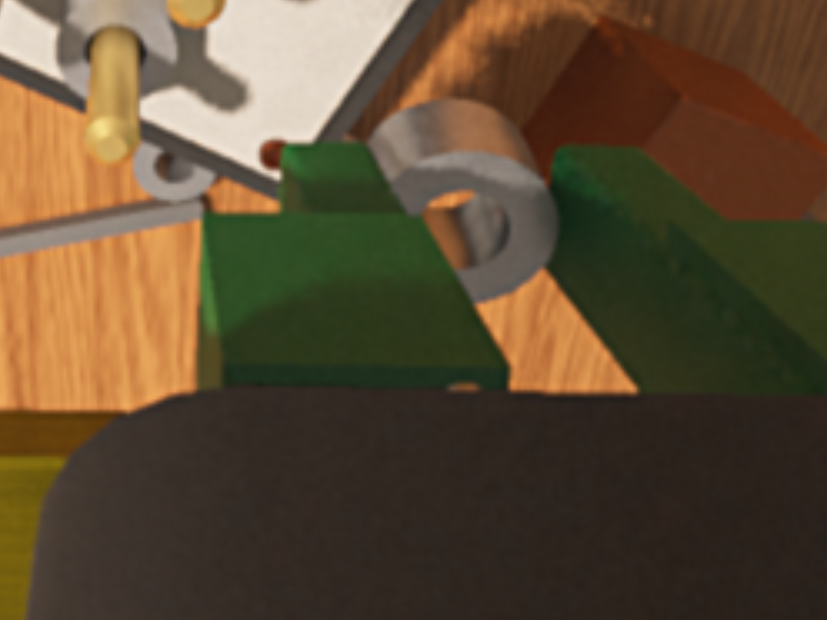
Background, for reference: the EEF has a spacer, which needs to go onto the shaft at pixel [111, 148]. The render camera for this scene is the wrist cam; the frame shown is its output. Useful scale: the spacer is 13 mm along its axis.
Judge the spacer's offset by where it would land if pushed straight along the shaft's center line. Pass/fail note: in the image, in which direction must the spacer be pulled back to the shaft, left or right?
Left

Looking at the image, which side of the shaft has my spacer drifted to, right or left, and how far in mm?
Right, 43 mm

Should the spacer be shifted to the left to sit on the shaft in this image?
Yes

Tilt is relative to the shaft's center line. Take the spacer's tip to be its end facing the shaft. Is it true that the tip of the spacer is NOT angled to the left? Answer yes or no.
yes

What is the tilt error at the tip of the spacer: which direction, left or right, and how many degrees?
Right, 5°

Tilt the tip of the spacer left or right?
Left

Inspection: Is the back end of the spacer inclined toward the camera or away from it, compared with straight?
The back end is inclined 4° toward the camera.
